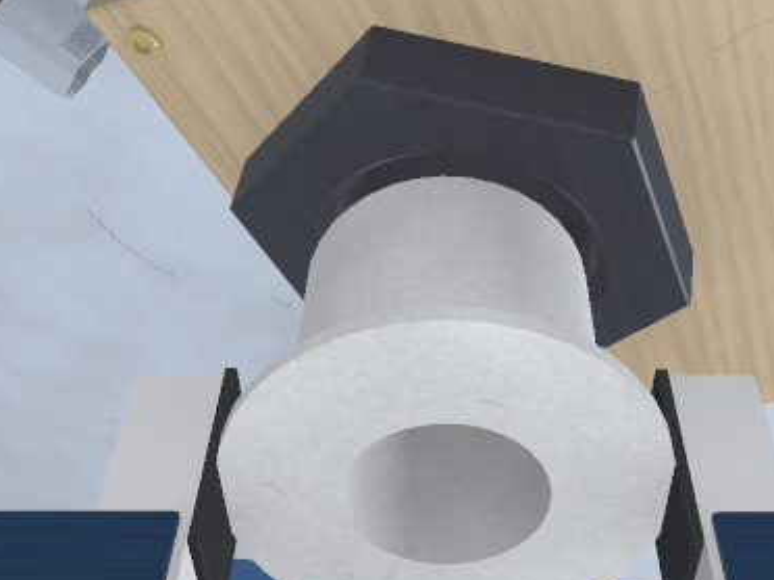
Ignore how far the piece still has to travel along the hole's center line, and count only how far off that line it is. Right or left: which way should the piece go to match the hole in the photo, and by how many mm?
Right, 1.1 mm
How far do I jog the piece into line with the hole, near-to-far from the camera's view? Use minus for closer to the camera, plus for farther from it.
+8.5 mm
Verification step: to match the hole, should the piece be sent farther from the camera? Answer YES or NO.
YES
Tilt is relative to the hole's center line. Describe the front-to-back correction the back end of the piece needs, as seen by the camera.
Leaning away from the camera
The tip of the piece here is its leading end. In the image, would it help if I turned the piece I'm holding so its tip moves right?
Yes
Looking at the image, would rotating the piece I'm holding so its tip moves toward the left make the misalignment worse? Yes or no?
Yes
